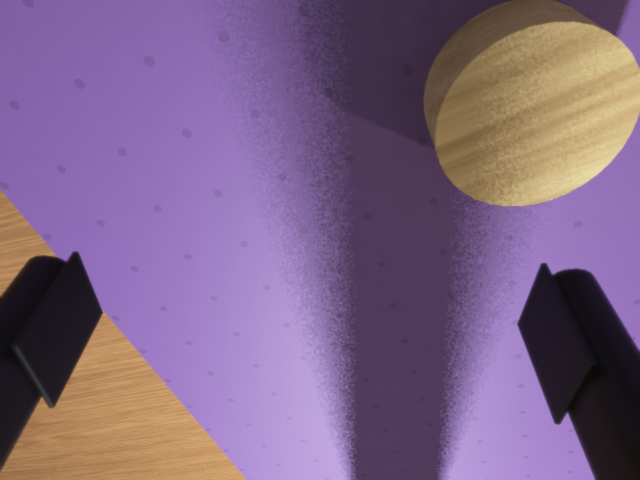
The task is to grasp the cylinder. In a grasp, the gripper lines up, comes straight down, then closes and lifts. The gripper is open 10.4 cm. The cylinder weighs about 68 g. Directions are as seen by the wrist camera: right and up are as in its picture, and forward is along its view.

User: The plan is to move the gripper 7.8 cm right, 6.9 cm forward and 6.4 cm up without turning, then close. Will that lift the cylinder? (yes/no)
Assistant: yes

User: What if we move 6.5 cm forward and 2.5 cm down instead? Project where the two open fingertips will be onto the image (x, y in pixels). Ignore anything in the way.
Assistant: (173, 334) and (452, 342)

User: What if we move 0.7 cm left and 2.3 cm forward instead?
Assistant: (105, 276) and (469, 285)

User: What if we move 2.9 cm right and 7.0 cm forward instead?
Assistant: (253, 266) and (525, 273)

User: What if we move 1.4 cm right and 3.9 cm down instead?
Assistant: (150, 444) and (587, 459)
